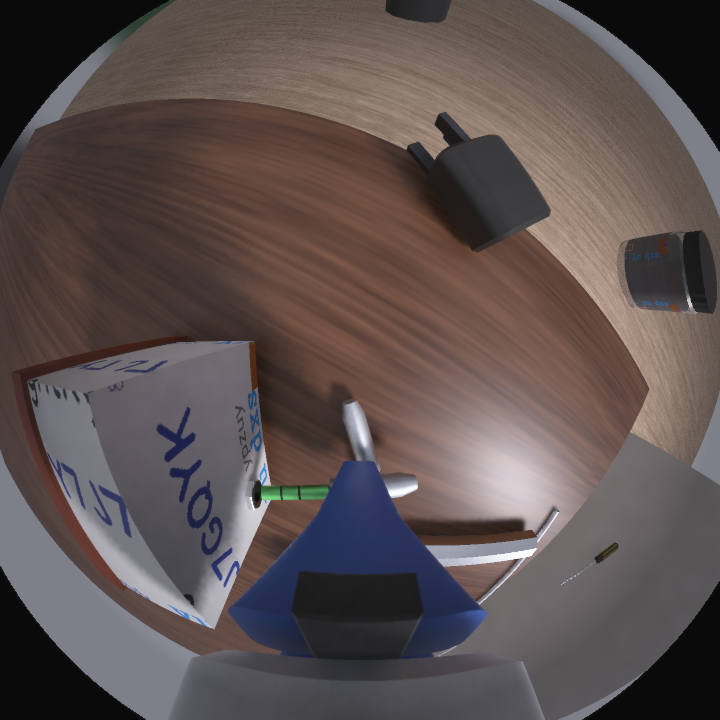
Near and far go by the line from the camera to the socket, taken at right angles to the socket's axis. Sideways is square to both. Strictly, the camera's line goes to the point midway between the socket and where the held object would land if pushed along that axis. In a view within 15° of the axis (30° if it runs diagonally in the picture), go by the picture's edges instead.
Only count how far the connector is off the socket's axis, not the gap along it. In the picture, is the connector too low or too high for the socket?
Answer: It's too high in the picture.
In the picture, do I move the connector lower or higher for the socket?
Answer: Move it lower in the picture.
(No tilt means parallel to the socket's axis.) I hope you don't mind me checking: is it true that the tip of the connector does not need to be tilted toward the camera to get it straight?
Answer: Yes
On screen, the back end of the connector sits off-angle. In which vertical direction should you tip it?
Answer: Down
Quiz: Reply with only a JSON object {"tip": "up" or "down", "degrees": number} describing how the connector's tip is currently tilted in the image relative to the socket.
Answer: {"tip": "down", "degrees": 7}
